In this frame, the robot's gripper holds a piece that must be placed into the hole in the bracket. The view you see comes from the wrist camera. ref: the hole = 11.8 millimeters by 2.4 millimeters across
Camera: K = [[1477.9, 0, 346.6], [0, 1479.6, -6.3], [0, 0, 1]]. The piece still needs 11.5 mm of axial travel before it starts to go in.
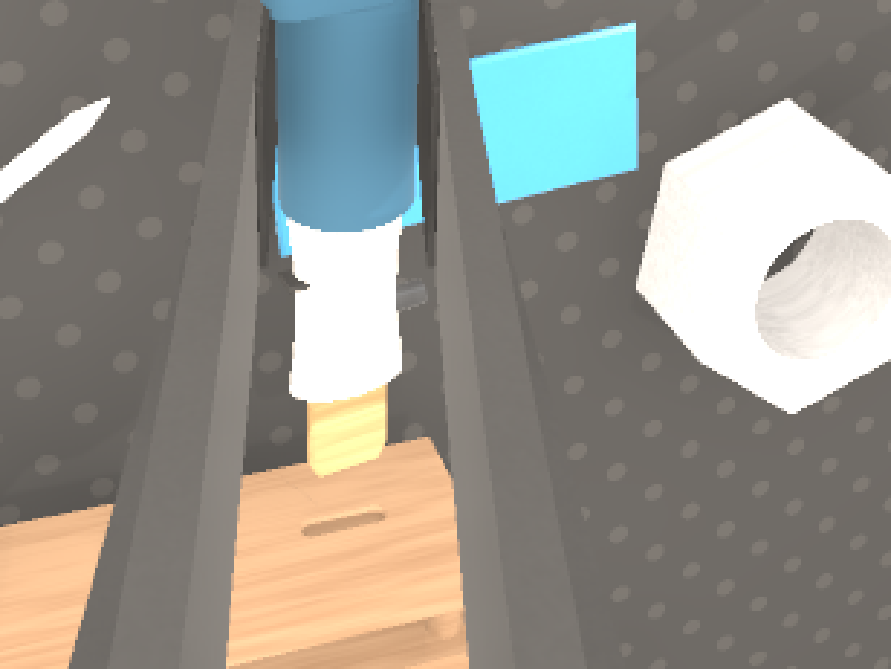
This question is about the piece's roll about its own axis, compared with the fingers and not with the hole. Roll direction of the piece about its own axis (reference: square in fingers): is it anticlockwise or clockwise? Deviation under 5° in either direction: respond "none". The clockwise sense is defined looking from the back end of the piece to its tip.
Anticlockwise
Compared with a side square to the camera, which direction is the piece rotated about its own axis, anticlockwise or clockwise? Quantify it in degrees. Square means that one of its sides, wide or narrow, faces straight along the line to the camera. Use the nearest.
Anticlockwise, 25°
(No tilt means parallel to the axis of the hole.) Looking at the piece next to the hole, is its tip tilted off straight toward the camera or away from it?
Its tip is tilted off away from the camera.
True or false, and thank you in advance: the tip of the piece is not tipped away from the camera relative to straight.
False
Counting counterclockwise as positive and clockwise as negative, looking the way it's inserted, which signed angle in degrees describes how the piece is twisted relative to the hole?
8°
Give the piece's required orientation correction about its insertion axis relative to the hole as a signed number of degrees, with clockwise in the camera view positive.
8°
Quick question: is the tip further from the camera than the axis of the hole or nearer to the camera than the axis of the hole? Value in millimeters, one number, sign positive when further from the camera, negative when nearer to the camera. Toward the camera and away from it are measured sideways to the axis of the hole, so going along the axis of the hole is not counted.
-1.7
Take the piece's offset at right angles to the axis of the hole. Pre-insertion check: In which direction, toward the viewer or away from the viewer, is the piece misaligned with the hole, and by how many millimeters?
Toward the viewer, 1.7 mm
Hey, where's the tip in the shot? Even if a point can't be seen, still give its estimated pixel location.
(346, 463)
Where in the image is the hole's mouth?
(343, 520)
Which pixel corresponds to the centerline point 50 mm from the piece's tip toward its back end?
(346, 147)
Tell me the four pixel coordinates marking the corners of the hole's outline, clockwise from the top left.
(301, 523), (379, 506), (384, 518), (305, 535)
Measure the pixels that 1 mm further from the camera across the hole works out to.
5.1
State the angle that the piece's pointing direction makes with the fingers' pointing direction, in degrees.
90°
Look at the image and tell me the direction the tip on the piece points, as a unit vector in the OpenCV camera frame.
[0.00, 0.91, 0.42]
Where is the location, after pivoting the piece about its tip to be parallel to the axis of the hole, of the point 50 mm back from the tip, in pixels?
(345, 138)
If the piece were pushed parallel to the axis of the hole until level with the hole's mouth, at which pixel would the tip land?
(347, 529)
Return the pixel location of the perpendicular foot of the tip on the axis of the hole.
(342, 454)
